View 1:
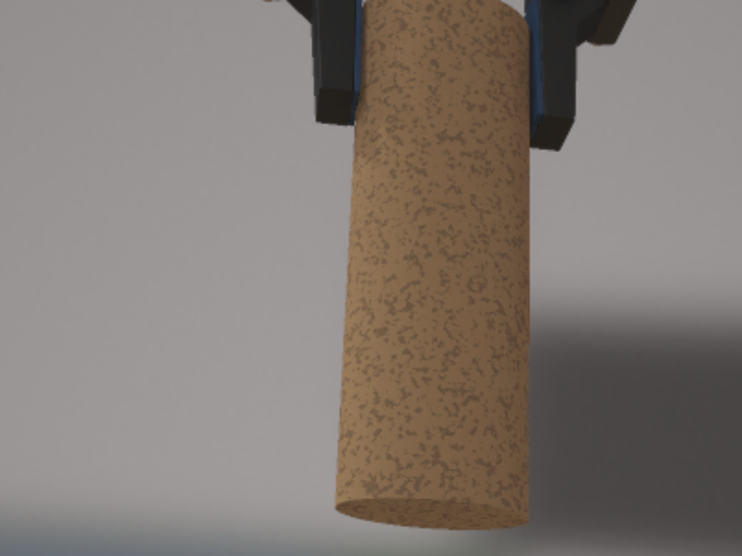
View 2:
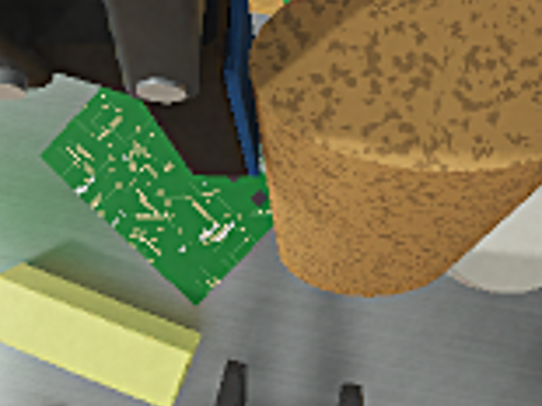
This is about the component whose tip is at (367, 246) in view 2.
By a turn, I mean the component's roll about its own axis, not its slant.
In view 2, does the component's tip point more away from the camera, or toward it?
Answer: away
